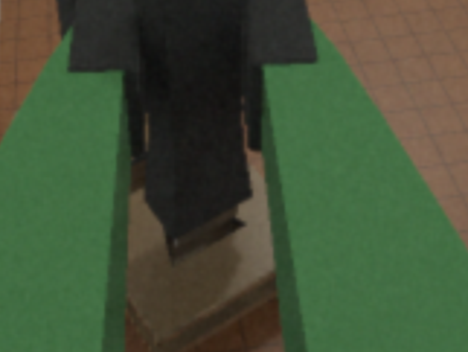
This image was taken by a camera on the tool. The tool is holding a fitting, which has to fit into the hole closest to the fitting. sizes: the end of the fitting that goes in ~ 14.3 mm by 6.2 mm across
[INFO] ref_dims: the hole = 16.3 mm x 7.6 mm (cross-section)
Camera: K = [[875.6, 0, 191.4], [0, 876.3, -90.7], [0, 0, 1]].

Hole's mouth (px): (199, 230)
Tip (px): (199, 220)
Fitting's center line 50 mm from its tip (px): (191, 17)
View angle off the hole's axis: 37.9°
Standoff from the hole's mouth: 2.1 mm
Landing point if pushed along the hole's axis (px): (199, 227)
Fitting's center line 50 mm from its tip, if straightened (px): (190, 17)
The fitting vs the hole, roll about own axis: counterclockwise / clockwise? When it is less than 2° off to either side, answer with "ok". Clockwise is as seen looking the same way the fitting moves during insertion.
ok
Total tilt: 0.3°
